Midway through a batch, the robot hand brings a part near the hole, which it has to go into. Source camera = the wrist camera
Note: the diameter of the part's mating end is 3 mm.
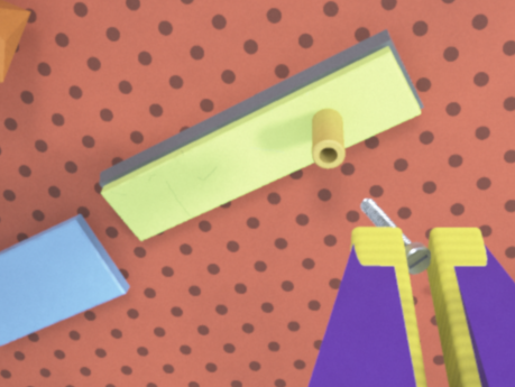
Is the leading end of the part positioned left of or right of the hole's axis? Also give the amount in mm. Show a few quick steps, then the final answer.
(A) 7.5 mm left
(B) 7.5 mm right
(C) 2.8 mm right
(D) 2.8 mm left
Tip at (366, 204), hole at (328, 155)
Gap along the axis ≈ 22.7 mm
Pushed straight in, it lands at (361, 146)
Its miss has a component of 33.3 px right
Scale that way ≈ 4.42 px/mm
Offset = 33.3 / 4.42 = 7.5 mm
Answer: B

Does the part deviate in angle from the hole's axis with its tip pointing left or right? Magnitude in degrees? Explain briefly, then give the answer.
Tip at (366, 204)
20 mm back along its center line: (411, 253)
If it were straight, that would be at (372, 267)
The difference has a component of 39.0 px right
At about 5.56 px/mm, that's 39.0 / 5.56 = 7.0 mm
Its tail end leans asin(7.0 / 20) = 20° that way, so its tip points left
Answer: 20 degrees left

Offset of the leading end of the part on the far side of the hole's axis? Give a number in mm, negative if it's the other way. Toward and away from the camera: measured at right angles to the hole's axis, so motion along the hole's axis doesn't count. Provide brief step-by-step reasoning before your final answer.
Tip at (366, 204), hole at (328, 155)
Gap along the axis ≈ 22.7 mm
Pushed straight in, it lands at (361, 146)
Its miss has a component of 6.3 px closer to the camera
Scale that way ≈ 3.77 px/mm
Offset = 6.3 / 3.77 = 1.7 mm
Answer: -1.7

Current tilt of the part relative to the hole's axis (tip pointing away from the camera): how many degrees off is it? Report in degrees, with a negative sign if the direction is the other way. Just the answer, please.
5

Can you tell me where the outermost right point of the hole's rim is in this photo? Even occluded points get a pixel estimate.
(337, 154)

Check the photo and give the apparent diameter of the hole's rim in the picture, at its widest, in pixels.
19

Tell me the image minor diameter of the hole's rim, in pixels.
16

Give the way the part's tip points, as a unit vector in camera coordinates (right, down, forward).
[-0.31, -0.47, 0.83]
